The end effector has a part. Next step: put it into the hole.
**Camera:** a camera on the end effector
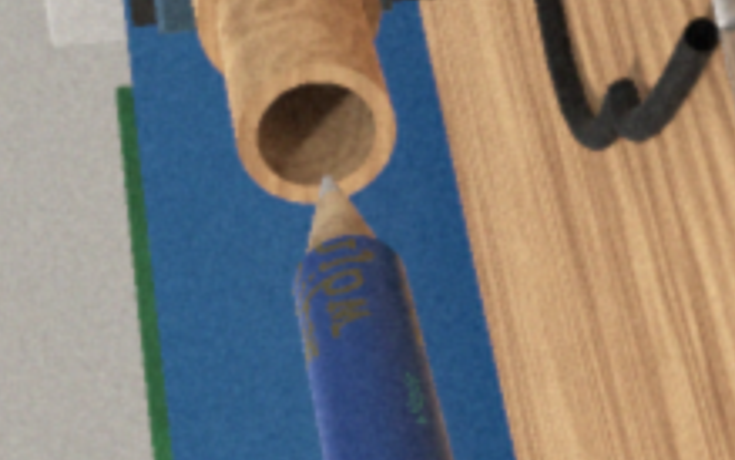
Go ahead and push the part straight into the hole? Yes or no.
Yes. It's lined up and straight, so guide it straight in.
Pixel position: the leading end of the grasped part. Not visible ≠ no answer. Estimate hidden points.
[327, 180]
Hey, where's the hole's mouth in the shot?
[316, 134]
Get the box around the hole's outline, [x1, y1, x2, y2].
[256, 81, 376, 186]
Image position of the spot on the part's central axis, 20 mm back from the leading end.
[353, 298]
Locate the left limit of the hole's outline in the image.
[257, 148]
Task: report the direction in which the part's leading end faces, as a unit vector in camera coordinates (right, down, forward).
[-0.19, -0.53, 0.83]
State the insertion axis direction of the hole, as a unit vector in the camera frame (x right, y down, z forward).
[-0.20, -0.52, 0.83]
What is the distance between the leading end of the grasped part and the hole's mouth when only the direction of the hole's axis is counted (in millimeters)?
9.2 mm
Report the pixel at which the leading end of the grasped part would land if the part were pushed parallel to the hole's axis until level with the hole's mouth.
[316, 131]
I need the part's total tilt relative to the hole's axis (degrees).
0°
